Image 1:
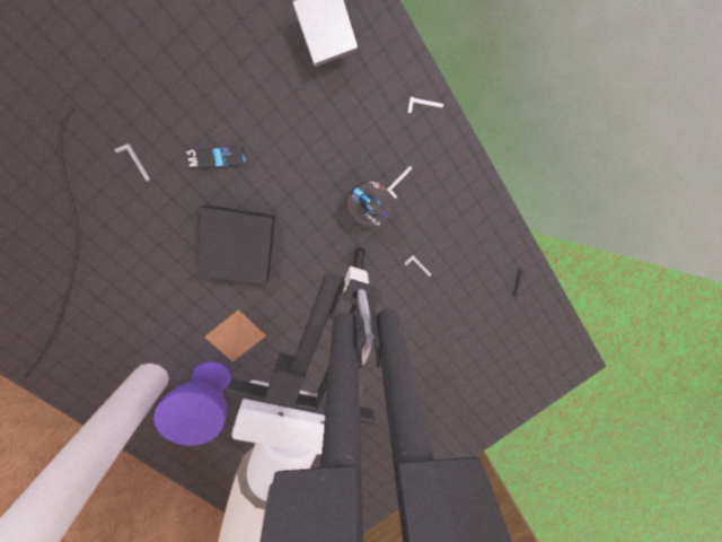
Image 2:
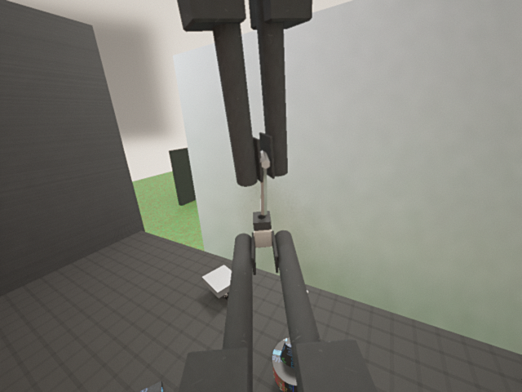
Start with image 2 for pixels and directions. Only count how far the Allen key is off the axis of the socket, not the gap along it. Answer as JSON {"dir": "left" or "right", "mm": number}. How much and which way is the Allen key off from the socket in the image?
{"dir": "right", "mm": 1.9}
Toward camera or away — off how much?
3.1 mm away from the camera.
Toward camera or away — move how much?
3.1 mm toward the camera.
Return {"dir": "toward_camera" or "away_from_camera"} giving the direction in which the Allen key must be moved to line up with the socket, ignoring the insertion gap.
{"dir": "toward_camera"}
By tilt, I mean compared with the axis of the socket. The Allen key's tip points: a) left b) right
a
